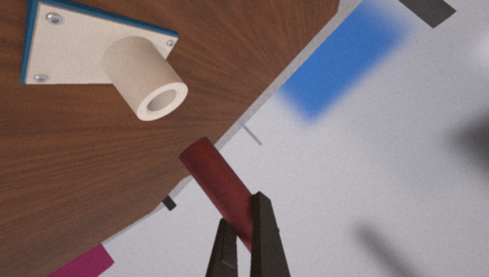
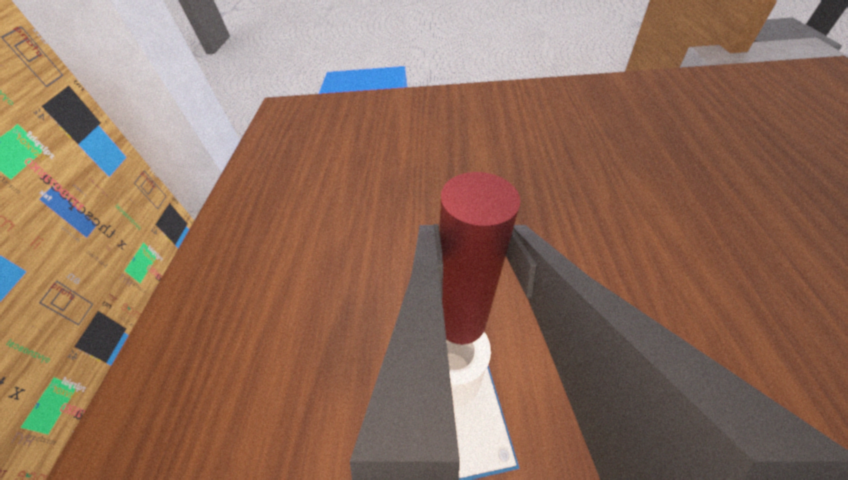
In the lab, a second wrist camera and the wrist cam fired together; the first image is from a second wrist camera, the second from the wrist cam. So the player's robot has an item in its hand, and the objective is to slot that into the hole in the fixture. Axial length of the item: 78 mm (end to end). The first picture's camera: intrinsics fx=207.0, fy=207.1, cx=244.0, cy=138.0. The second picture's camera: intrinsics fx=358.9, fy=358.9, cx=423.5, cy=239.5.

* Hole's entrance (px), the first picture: [163, 102]
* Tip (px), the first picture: [193, 147]
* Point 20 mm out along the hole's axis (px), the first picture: [180, 123]
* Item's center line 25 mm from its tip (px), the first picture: [215, 176]
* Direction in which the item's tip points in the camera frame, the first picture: [-0.62, -0.77, 0.10]
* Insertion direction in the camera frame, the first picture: [-0.62, -0.77, 0.10]
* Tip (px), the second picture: [460, 320]
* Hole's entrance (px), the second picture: [453, 347]
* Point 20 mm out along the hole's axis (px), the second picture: [456, 331]
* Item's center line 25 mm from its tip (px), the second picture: [465, 291]
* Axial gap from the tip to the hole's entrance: 41.1 mm
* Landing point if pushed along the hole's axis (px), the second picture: [454, 356]
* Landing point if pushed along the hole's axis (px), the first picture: [158, 102]
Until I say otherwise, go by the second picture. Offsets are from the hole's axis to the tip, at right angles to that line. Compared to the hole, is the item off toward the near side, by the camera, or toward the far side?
Toward the near side, 5.0 mm.
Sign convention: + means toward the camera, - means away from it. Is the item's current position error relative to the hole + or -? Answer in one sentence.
The error is +.
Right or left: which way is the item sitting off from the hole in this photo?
right
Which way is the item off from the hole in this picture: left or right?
right
